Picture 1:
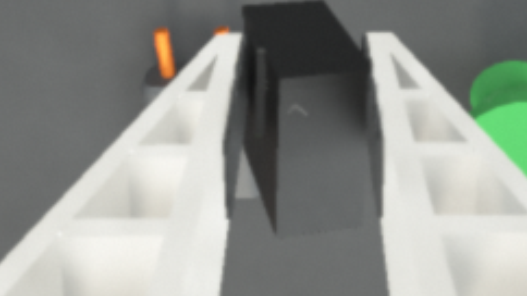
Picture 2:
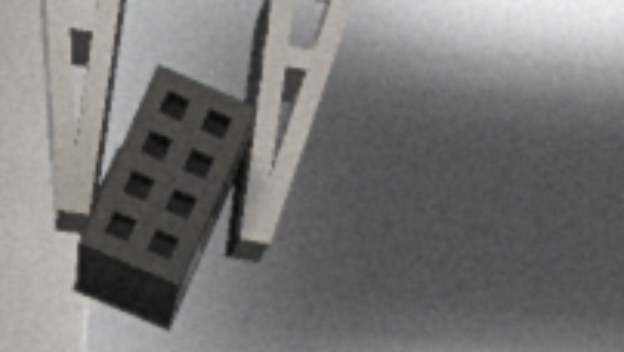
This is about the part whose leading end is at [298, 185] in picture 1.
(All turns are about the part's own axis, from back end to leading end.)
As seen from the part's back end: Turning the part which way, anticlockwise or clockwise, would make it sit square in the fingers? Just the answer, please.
clockwise
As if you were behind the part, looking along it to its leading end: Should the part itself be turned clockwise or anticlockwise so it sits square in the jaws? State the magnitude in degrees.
clockwise, 15°
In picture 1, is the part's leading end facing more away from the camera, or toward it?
away
